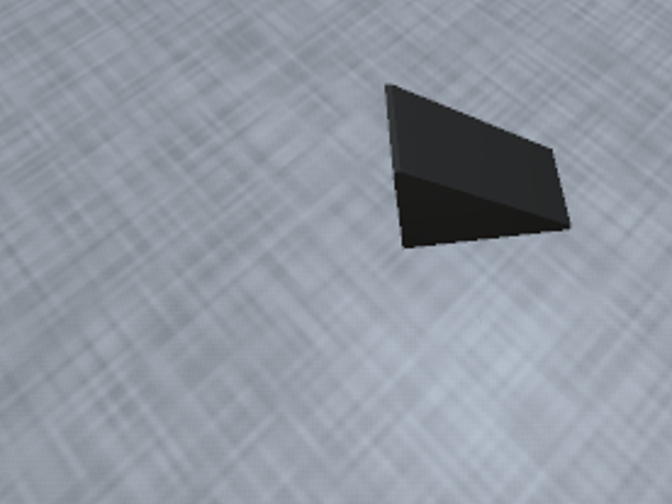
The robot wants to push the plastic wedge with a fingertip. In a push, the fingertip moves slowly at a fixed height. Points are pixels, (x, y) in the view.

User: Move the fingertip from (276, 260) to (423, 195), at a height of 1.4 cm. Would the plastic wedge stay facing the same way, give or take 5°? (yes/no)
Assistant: yes

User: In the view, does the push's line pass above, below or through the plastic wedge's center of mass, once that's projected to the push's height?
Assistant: Through it

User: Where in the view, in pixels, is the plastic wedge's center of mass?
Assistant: (456, 176)

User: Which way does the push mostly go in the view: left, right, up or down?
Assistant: right
